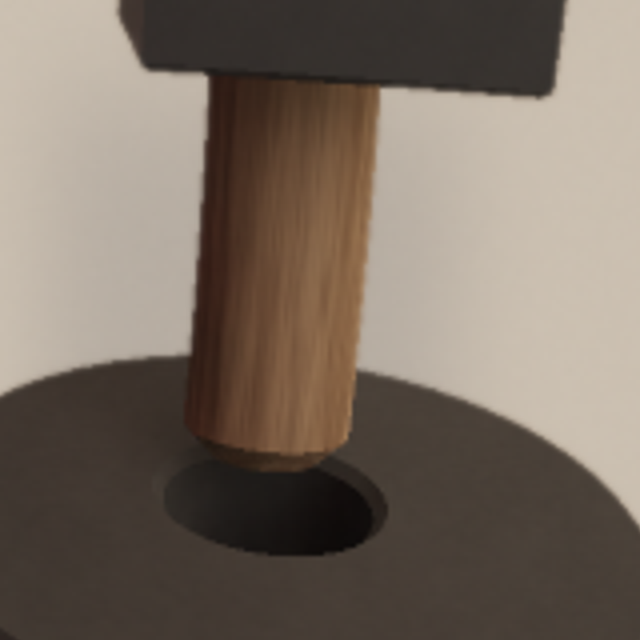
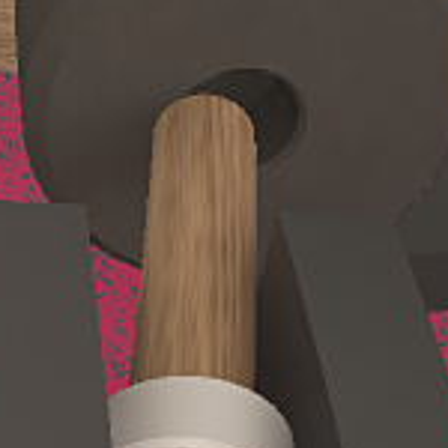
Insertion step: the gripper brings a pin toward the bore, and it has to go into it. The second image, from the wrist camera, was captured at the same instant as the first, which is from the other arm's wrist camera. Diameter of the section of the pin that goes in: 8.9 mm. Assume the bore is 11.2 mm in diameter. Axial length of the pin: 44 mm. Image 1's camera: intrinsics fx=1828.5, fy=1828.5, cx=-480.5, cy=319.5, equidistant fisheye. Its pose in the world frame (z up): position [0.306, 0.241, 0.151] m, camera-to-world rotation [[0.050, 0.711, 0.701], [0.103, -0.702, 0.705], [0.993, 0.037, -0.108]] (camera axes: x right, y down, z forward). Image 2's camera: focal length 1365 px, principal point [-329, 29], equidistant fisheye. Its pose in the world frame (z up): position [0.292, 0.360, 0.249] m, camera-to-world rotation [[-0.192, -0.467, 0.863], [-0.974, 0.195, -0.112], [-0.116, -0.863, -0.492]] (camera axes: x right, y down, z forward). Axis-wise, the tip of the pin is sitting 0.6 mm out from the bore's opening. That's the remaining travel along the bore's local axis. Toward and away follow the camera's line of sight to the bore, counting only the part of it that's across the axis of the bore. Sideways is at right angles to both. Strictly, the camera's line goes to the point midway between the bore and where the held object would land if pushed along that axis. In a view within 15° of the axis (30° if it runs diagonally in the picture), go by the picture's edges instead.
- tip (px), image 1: [262, 454]
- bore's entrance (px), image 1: [270, 494]
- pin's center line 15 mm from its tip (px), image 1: [289, 172]
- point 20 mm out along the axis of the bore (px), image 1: [315, 118]
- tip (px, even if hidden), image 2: [204, 127]
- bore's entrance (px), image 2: [239, 126]
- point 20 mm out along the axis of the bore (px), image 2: [278, 281]
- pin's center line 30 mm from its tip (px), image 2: [192, 370]
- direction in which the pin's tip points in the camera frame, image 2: [0.33, -0.51, 0.79]
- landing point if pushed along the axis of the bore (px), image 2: [203, 123]
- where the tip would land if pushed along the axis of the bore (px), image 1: [261, 464]

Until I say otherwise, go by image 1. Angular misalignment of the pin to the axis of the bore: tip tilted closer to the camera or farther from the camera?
closer

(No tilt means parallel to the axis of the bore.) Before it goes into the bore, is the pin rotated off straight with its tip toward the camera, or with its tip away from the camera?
It's rotated with its tip toward the camera.

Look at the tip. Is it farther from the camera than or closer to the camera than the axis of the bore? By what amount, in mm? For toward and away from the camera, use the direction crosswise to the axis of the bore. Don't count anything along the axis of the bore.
farther, 3.3 mm

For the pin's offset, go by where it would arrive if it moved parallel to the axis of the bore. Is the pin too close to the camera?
No.
